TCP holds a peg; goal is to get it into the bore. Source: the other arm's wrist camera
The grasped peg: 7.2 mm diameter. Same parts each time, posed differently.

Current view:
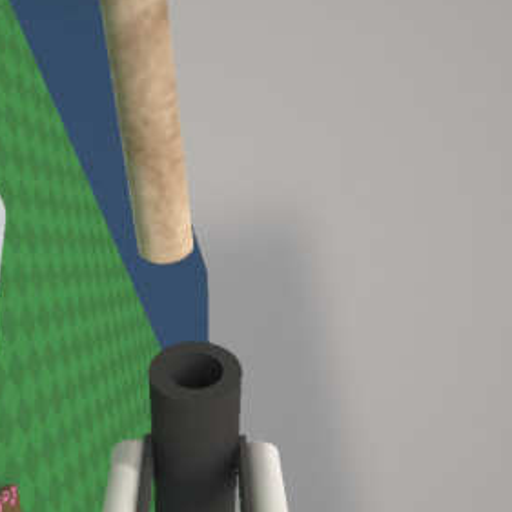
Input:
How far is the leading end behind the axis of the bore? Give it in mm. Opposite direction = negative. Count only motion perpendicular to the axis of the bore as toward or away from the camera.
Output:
-0.4
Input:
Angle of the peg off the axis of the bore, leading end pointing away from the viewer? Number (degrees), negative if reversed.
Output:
0
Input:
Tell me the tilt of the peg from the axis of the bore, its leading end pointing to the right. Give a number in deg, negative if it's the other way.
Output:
5

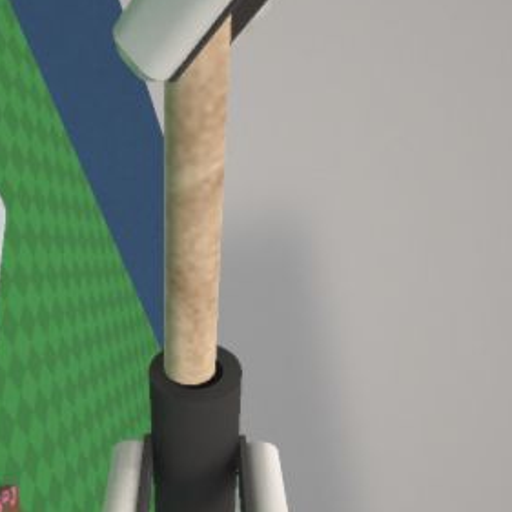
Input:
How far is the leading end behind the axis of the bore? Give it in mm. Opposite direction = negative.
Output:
-2.5
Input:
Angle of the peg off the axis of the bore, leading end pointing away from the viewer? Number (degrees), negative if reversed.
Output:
-2
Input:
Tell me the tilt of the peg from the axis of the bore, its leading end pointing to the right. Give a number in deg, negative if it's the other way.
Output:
-1

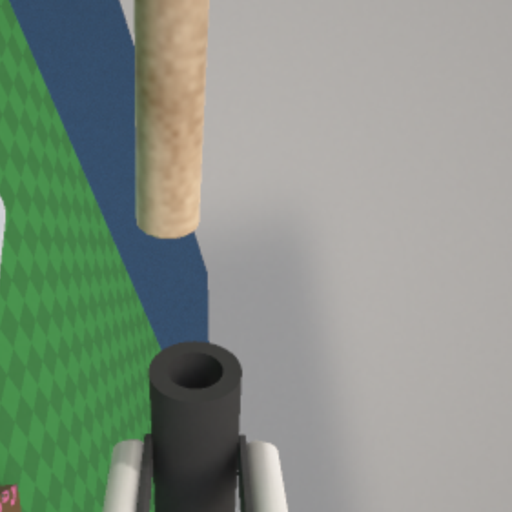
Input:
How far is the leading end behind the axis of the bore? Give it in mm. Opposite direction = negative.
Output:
-8.6
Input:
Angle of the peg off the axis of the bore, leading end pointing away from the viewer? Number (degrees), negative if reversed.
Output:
1
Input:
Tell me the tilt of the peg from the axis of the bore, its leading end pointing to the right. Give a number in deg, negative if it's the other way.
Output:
-2

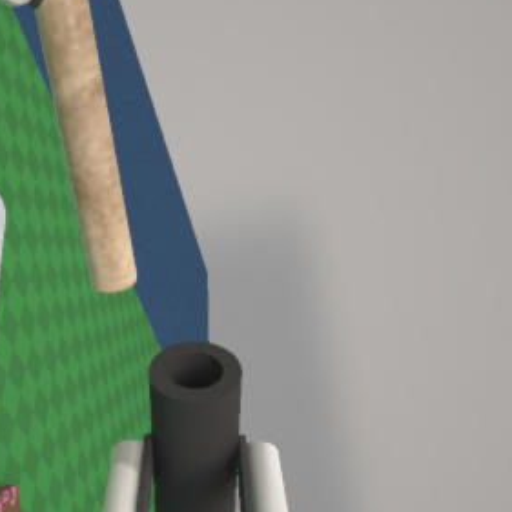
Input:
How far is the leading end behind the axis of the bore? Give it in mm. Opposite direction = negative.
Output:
12.9
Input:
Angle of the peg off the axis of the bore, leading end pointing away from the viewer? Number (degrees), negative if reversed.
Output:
-8
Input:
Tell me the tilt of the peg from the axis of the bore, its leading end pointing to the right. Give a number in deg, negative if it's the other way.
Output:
7

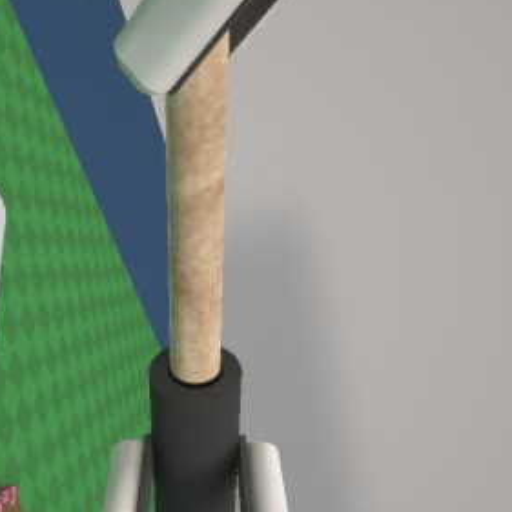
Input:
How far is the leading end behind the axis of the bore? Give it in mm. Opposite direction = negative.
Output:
0.0
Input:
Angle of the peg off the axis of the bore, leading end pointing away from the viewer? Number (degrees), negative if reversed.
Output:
0
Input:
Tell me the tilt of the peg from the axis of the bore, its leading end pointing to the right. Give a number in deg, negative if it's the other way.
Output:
0

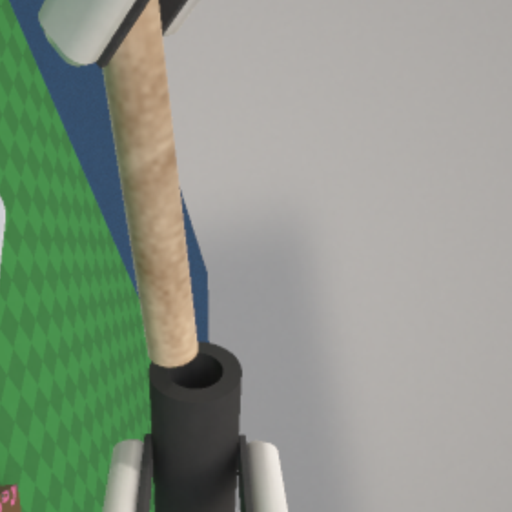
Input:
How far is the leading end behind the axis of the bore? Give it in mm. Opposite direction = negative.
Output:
-0.8
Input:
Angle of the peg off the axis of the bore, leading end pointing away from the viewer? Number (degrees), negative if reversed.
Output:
-1
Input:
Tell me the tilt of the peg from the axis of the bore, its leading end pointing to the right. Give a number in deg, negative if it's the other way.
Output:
5

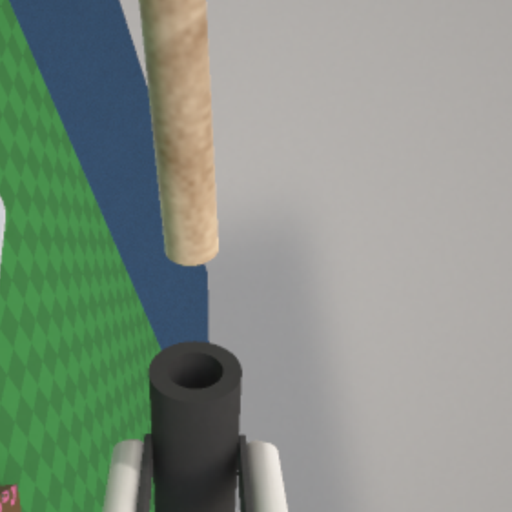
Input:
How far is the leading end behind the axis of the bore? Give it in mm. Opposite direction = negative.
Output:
1.9
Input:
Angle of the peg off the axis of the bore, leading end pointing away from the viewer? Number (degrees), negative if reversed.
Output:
5
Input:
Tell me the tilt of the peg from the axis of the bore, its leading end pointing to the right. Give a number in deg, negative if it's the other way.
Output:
4

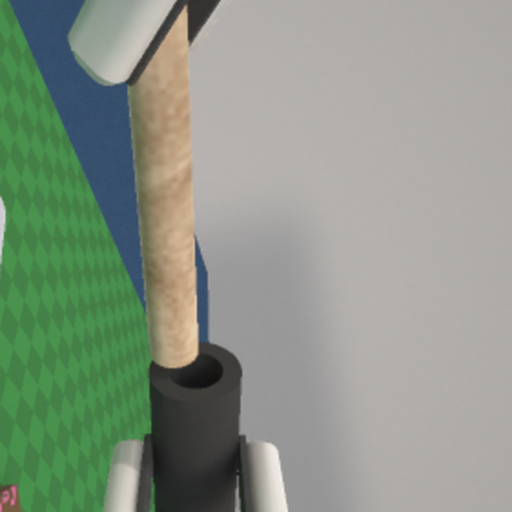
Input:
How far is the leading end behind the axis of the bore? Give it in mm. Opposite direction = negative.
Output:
2.3
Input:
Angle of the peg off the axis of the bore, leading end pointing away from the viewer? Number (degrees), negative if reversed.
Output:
3
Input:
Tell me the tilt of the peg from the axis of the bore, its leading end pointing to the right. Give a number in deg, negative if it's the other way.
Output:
2
